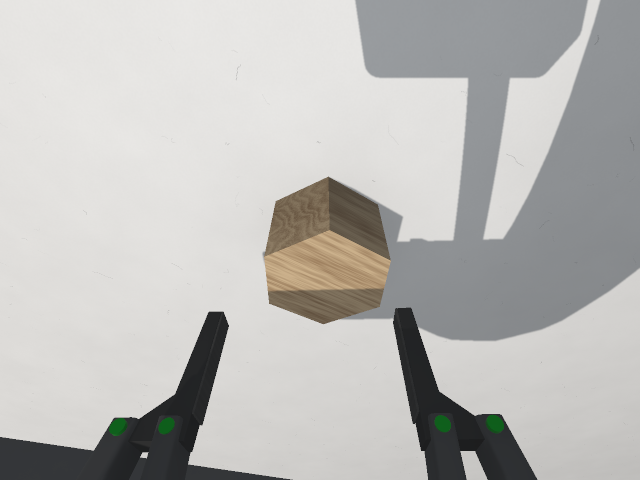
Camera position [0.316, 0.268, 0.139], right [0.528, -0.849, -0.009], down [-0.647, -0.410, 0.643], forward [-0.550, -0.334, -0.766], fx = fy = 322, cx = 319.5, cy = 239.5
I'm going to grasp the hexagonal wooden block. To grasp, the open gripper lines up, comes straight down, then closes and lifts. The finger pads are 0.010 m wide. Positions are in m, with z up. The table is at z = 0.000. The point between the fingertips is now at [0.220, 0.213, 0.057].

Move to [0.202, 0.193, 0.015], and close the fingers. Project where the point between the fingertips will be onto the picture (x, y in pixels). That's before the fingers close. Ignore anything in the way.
[327, 283]

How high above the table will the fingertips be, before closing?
0.015 m

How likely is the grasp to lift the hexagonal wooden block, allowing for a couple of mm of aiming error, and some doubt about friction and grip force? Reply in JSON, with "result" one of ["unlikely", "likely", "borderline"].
{"result": "unlikely"}

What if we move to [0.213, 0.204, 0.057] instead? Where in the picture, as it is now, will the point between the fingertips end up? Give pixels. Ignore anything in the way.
[321, 331]

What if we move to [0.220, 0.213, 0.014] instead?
[312, 249]

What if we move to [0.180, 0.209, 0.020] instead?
[283, 302]

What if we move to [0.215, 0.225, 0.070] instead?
[275, 342]
